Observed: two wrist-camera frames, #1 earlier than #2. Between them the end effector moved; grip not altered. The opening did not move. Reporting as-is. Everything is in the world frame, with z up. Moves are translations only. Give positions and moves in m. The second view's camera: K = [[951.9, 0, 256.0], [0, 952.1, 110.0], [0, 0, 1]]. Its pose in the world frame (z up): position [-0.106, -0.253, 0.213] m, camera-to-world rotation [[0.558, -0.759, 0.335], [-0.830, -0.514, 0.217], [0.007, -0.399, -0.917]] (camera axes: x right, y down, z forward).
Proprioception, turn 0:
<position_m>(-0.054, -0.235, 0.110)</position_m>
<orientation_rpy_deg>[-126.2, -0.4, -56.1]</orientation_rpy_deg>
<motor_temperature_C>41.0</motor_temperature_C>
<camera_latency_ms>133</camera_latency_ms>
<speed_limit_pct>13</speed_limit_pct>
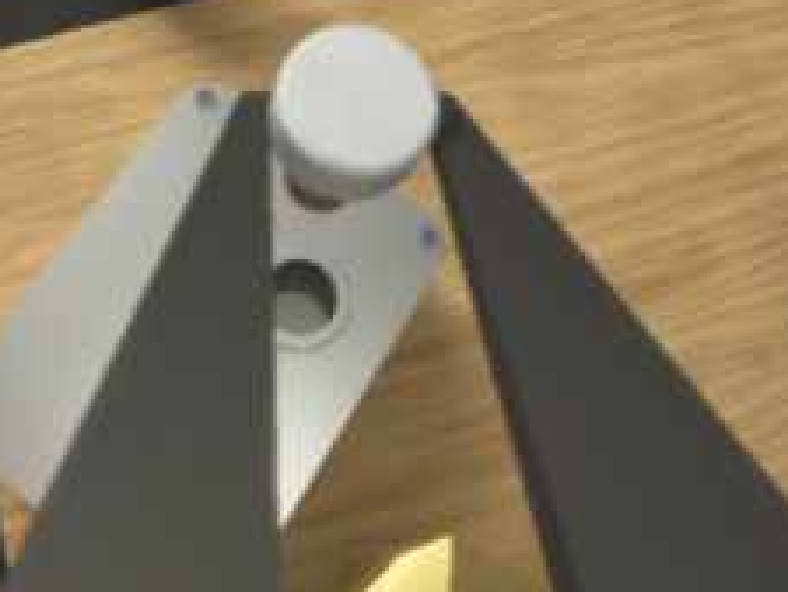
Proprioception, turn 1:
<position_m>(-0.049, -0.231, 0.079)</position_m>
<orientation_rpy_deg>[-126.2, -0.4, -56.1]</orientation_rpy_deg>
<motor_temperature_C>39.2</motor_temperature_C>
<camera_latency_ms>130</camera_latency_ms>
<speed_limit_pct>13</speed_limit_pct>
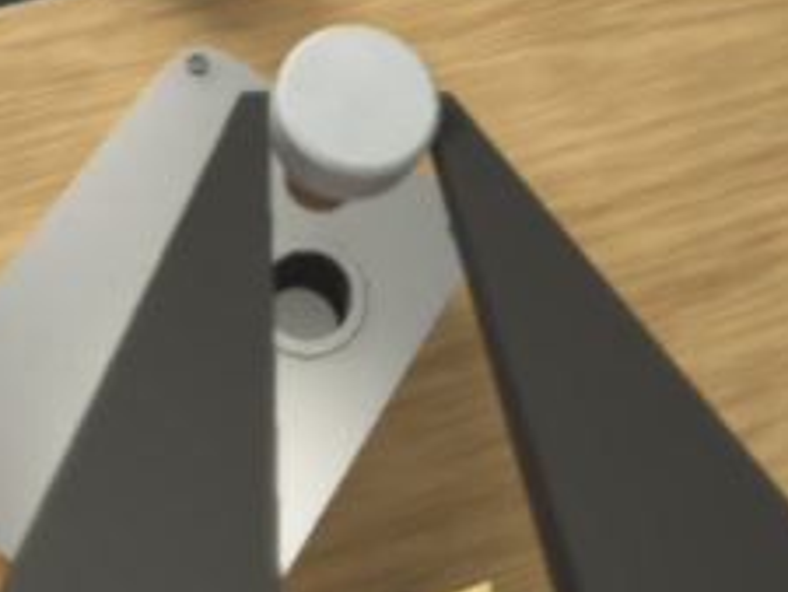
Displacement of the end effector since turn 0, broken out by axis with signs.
(0.005, 0.004, -0.031)

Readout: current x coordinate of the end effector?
-0.049
